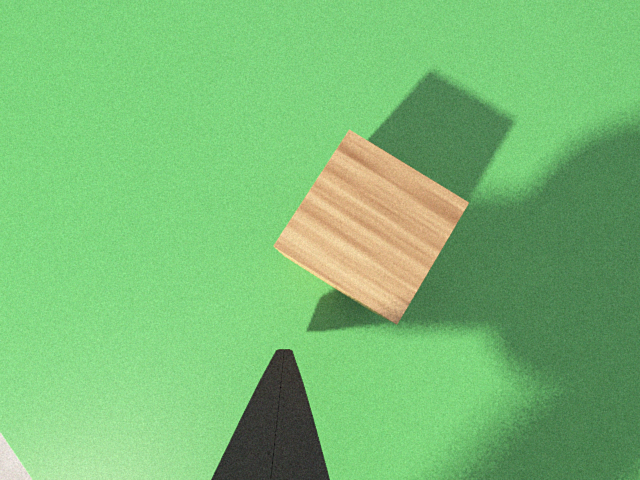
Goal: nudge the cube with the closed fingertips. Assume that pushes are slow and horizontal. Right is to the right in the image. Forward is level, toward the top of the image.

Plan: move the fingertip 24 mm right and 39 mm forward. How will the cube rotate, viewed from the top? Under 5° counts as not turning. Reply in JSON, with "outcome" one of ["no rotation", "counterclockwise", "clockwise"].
{"outcome": "no rotation"}

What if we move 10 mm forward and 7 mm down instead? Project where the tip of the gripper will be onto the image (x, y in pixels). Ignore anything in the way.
(286, 326)

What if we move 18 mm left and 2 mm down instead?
(236, 355)

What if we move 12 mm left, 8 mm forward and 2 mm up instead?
(253, 334)

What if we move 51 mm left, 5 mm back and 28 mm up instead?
(102, 392)

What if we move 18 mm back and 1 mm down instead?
(284, 405)
